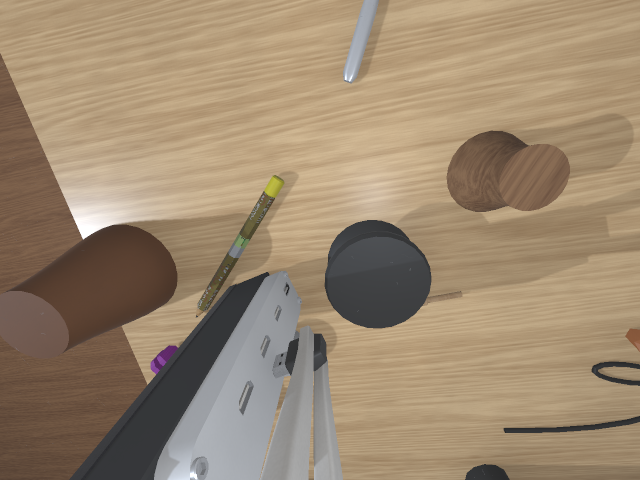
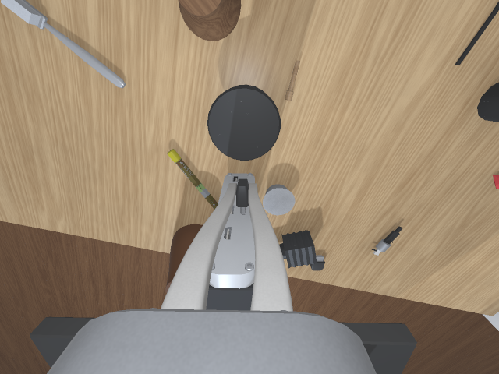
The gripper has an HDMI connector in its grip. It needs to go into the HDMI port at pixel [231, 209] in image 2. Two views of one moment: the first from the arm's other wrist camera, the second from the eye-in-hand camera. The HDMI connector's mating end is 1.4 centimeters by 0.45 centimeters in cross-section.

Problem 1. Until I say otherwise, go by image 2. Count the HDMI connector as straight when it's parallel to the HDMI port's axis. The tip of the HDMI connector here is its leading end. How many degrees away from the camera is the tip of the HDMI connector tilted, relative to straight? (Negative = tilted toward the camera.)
-3.1°
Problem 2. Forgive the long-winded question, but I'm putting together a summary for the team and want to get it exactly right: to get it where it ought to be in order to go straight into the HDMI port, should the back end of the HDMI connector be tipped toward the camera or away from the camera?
Toward
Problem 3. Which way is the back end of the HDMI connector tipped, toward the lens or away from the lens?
Away from the lens
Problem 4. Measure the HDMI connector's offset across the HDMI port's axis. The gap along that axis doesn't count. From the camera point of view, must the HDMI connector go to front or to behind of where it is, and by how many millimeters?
To behind, 5 mm
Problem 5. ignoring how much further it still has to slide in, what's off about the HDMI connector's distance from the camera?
it's too close
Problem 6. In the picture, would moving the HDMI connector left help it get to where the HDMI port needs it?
Yes
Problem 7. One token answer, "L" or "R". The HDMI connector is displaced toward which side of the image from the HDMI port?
R
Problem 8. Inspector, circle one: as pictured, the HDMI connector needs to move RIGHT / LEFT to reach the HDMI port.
Left
